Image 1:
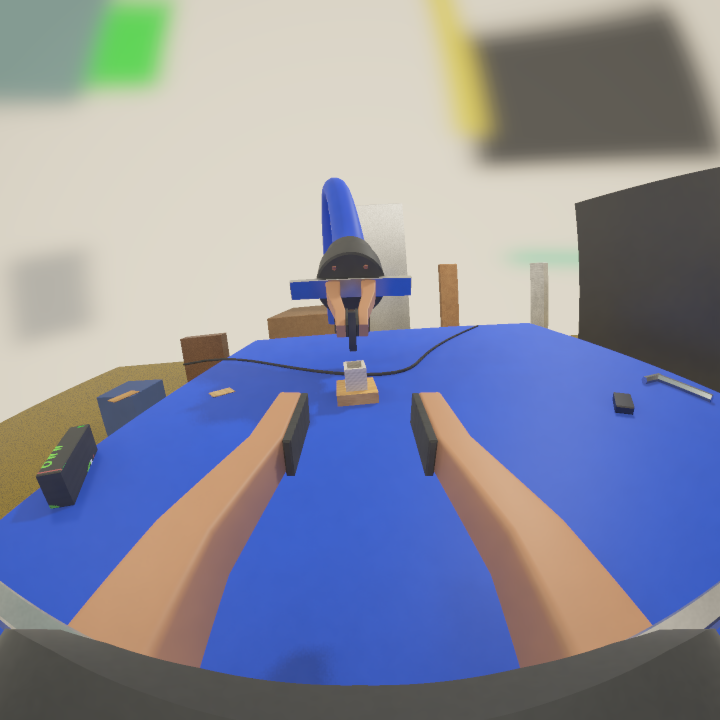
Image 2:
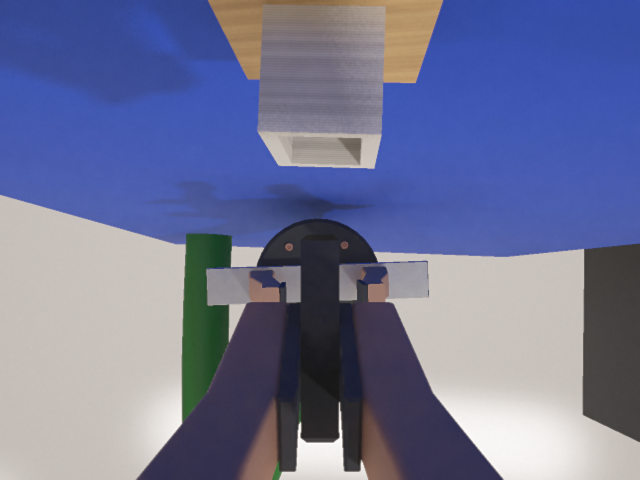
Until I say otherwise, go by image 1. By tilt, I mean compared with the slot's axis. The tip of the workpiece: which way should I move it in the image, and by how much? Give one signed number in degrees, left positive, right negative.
-2°

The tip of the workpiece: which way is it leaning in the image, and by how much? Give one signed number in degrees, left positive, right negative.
2°

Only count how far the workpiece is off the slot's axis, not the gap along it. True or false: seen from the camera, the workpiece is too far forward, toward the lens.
True

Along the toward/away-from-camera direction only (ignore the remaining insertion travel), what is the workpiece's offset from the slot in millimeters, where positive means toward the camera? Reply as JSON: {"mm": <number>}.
{"mm": 4}
